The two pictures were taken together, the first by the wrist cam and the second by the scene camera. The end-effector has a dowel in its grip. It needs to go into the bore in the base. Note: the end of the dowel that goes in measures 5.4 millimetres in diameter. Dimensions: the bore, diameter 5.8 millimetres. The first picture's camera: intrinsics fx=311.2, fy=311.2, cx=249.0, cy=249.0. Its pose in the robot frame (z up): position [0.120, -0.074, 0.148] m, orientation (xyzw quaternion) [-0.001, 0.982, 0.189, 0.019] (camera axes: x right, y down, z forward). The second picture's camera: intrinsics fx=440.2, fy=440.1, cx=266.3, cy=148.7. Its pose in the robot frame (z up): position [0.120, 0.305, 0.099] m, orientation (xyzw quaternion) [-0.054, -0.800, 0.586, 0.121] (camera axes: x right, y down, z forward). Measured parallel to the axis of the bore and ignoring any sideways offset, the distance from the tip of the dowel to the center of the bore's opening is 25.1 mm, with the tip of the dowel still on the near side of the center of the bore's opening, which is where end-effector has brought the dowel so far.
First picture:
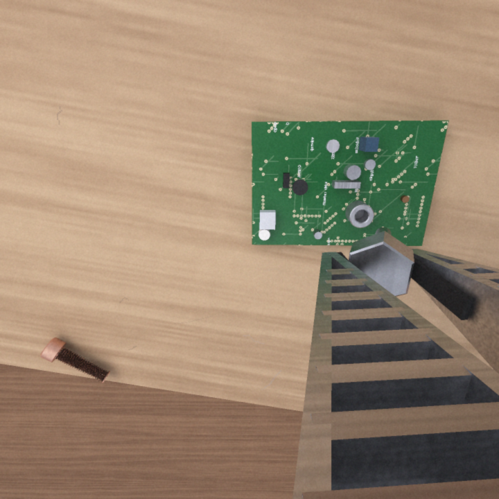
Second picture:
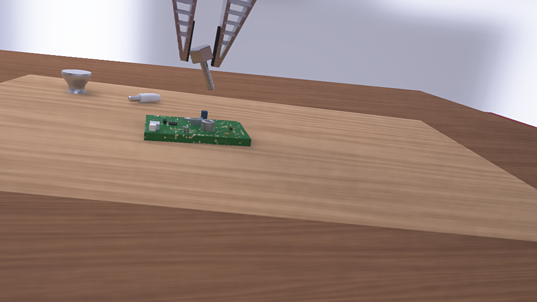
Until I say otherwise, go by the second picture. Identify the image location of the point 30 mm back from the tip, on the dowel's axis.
(200, 51)
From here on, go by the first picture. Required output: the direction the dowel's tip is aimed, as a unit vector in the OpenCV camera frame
[0.40, -0.37, 0.84]
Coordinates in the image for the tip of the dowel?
(383, 234)
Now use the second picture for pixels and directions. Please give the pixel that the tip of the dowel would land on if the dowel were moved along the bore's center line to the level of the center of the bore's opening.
(208, 120)
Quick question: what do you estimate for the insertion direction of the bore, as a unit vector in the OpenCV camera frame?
[-0.13, 0.95, 0.28]
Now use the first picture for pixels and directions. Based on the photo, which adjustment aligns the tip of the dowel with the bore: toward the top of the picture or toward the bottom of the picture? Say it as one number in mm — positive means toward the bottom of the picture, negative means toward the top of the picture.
1
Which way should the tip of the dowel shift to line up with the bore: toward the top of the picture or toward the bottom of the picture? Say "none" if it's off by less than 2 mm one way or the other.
none
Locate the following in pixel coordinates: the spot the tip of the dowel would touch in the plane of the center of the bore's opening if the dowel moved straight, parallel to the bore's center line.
(362, 215)
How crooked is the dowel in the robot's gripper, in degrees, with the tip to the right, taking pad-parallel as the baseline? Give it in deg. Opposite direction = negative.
27
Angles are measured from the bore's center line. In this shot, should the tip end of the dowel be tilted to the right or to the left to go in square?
It should be tilted to the left.
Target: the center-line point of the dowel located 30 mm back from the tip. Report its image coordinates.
(378, 268)
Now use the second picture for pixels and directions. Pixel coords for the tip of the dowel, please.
(211, 89)
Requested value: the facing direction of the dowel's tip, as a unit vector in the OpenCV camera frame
[0.23, 0.89, 0.39]
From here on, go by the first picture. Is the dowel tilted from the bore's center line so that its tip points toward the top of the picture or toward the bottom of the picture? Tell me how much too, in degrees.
Up, 2°
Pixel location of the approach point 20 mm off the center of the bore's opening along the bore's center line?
(377, 231)
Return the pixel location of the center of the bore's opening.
(362, 216)
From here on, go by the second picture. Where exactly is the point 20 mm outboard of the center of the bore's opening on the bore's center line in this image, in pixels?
(210, 96)
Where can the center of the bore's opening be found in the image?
(208, 120)
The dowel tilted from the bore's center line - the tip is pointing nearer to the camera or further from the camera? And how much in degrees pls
Further, 5°
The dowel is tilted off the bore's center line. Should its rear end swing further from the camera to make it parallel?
Yes
